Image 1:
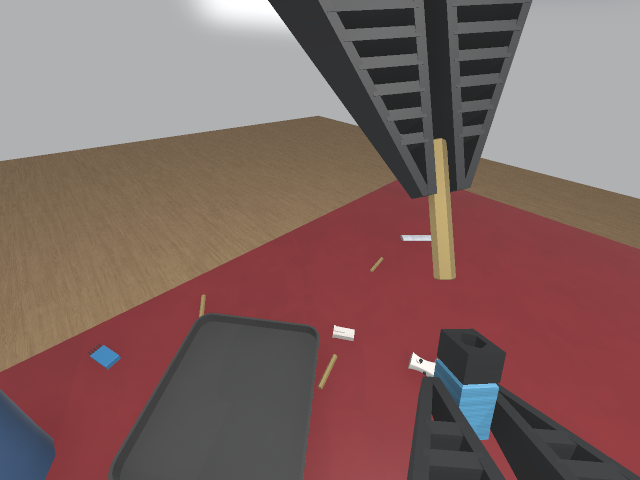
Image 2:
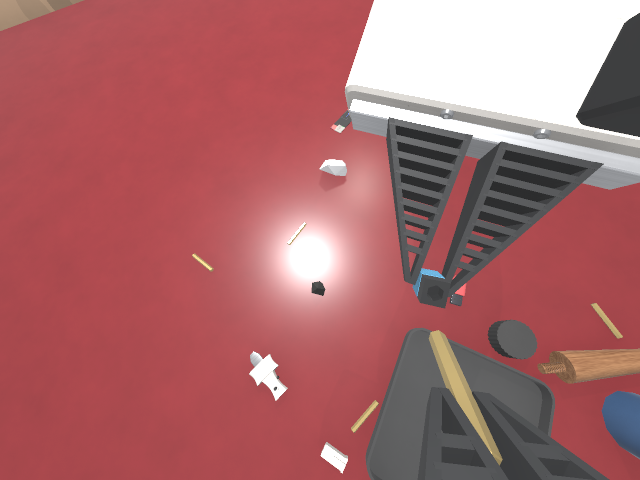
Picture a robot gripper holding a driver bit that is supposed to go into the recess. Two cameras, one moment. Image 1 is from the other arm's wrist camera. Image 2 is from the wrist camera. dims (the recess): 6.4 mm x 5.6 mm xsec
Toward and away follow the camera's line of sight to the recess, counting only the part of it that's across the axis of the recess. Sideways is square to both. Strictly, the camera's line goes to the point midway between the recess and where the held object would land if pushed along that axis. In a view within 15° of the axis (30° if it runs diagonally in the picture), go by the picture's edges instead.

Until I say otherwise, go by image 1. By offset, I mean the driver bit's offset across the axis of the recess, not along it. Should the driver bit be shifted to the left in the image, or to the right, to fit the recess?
It should be shifted to the right.

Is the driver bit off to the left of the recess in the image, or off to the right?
It's off to the left.

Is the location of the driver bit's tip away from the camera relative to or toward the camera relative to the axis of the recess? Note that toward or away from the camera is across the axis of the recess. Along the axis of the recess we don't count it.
away

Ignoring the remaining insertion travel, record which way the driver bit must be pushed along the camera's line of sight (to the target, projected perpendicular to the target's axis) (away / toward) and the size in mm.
Toward, 9 mm

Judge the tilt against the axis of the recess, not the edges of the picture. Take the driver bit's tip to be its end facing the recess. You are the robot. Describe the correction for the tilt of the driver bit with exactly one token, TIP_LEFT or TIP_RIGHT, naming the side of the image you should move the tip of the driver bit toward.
TIP_LEFT

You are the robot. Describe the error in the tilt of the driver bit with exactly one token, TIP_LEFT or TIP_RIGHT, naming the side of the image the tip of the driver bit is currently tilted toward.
TIP_RIGHT

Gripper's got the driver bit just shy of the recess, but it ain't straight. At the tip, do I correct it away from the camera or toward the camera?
Away

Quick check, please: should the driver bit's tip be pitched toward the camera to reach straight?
No
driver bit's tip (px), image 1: (444, 278)
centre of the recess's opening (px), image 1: (471, 340)
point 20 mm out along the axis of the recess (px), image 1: (485, 259)
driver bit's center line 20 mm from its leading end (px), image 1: (439, 207)
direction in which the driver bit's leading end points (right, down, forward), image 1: [0.06, 1.00, -0.01]
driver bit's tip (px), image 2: (436, 336)
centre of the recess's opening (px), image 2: (435, 293)
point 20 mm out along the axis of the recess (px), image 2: (449, 311)
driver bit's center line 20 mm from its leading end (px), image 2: (456, 384)
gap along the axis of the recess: 11 mm
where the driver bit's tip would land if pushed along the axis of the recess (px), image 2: (430, 323)
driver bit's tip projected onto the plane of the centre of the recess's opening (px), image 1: (439, 315)
